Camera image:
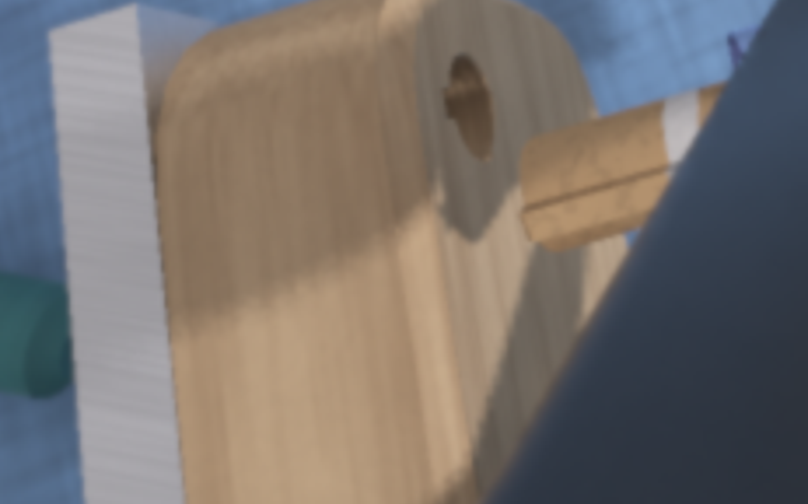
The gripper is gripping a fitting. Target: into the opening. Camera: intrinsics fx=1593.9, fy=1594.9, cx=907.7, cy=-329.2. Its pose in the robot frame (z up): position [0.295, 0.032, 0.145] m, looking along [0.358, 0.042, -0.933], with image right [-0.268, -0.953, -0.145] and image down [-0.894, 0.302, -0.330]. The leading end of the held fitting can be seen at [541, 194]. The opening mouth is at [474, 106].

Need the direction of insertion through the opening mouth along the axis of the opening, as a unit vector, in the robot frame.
[0.00, 1.00, 0.00]

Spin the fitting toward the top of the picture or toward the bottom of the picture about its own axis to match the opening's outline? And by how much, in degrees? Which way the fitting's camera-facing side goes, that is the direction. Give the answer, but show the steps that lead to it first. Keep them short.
Across its tip, its midline runs from [523, 142] to [559, 246]
Matched to the opening, that would run from [532, 137] to [551, 253]
So it's rolled about 27° toward the bottom of the picture
Answer: 27° up

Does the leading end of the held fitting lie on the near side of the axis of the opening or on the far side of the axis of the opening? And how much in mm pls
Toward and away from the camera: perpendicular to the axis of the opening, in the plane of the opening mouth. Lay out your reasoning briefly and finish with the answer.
Tip at [541, 194], opening at [474, 106]
Gap along the axis ≈ 6.6 mm
Pushed straight in, it lands at [438, 226]
Its miss has a component of 61.1 px to the near side
Scale that way ≈ 6.23 px/mm
Offset = 61.1 / 6.23 = 9.8 mm
Answer: 9.8 mm to the near side

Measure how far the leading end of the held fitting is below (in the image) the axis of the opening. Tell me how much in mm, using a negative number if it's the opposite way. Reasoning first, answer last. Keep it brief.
Tip at [541, 194], opening at [474, 106]
Gap along the axis ≈ 6.6 mm
Pushed straight in, it lands at [438, 226]
Its miss has a component of 104.0 px toward the bottom of the picture
Scale that way ≈ 16.14 px/mm
Offset = 104.0 / 16.14 = 6.4 mm
Answer: +6.4

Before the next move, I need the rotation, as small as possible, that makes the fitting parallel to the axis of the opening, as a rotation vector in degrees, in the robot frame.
[0, 0, 1]

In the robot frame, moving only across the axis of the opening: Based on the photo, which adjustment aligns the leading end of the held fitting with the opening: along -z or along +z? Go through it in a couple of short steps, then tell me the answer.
Move toward the bottom of the picture ≈ -6.4 mm, along [-0.99, 0.00, -0.16]
Move to the far side ≈ 9.8 mm, along [0.16, 0.00, -0.99]
z: -6.4 × -0.16 + 9.8 × -0.99 = -8.7 mm
Answer: -z

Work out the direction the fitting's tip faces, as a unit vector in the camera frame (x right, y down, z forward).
[-0.96, 0.29, 0.05]

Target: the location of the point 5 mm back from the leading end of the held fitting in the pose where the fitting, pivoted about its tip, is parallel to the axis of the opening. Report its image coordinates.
[620, 170]
